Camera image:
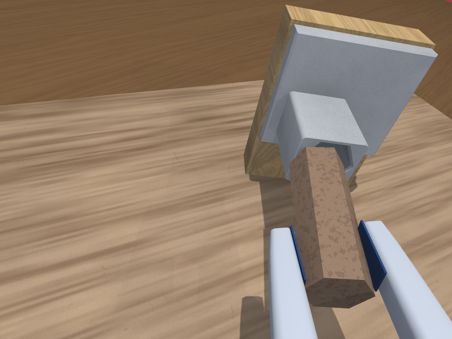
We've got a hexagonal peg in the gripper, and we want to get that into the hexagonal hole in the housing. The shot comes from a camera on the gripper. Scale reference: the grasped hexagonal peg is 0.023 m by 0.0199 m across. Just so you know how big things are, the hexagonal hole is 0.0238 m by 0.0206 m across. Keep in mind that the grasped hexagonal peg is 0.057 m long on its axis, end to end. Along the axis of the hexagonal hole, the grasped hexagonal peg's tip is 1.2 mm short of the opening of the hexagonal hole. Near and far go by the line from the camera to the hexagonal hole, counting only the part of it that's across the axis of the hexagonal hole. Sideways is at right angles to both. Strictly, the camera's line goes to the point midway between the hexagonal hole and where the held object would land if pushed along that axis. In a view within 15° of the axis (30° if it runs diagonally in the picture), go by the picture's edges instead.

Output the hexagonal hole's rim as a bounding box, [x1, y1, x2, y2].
[300, 144, 350, 181]
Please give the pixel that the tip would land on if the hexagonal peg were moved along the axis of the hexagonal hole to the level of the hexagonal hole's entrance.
(315, 162)
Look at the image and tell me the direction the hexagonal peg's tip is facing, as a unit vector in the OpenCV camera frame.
[0.07, -0.71, 0.70]
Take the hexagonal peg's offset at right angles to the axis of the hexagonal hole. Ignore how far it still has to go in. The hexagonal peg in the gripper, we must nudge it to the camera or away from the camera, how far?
Away from the camera, 2.3 mm.
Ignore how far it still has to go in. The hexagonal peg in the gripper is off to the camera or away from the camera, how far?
To the camera, 2.3 mm.
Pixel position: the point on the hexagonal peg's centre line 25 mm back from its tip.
(323, 210)
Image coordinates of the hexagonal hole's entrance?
(325, 163)
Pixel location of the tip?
(316, 164)
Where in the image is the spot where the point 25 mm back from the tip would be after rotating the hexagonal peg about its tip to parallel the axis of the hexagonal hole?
(329, 209)
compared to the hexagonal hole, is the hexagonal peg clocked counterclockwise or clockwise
counterclockwise
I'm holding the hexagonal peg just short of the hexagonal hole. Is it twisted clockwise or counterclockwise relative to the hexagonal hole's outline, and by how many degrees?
Counterclockwise, 11.7 degrees.
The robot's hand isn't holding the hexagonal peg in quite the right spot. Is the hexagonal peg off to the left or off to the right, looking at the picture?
It's off to the left.
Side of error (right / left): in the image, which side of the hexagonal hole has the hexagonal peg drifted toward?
Left
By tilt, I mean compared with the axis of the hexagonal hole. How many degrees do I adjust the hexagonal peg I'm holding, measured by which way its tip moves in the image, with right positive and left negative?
-5.3°
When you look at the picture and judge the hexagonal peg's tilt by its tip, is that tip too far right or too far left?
The tip is too far right.
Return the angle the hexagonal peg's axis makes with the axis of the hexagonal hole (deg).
5.3
